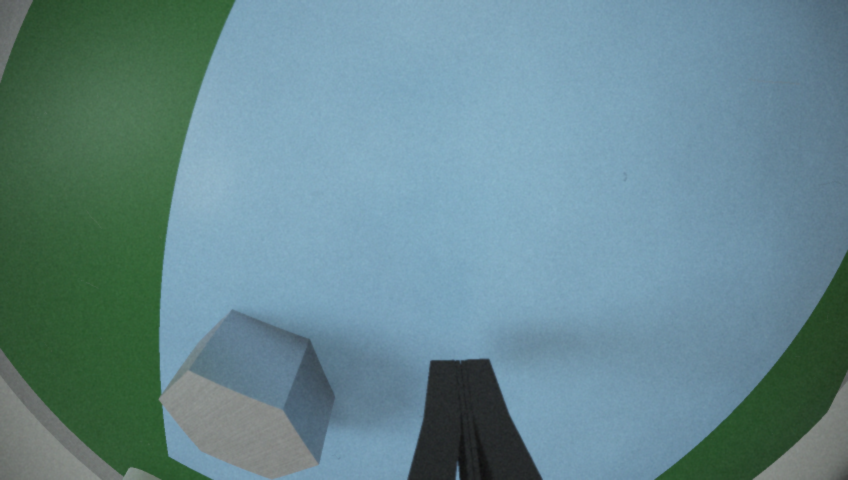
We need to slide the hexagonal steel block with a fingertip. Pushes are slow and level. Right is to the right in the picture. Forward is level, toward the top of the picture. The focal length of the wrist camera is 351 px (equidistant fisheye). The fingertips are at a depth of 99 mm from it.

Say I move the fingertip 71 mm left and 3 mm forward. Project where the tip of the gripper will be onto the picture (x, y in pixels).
(237, 364)

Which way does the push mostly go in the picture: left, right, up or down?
left

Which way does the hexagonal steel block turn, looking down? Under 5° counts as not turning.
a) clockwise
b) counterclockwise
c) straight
b
